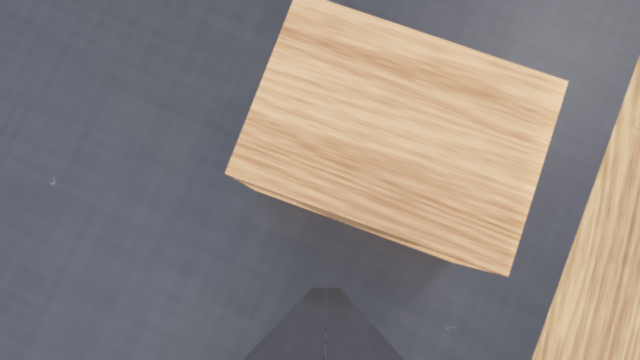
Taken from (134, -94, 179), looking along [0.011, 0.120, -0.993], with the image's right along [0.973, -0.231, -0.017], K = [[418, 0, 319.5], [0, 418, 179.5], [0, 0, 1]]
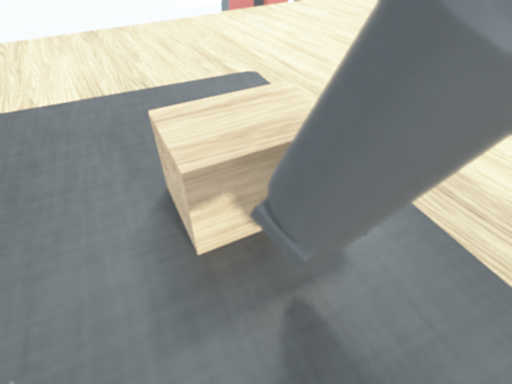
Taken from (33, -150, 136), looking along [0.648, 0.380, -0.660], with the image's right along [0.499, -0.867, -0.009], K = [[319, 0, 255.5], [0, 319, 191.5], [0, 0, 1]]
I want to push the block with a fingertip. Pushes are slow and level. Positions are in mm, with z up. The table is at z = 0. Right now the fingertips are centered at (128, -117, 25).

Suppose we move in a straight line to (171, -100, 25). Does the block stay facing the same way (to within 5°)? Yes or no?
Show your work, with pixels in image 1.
The push goes from (326, 296) to (430, 222).
In image 1, it goes mostly right.
The center of mass is at (385, 145).
The push's line passes below the center of mass.
Pushing right, below the center of mass, turns it counterclockwise.
Answer: No
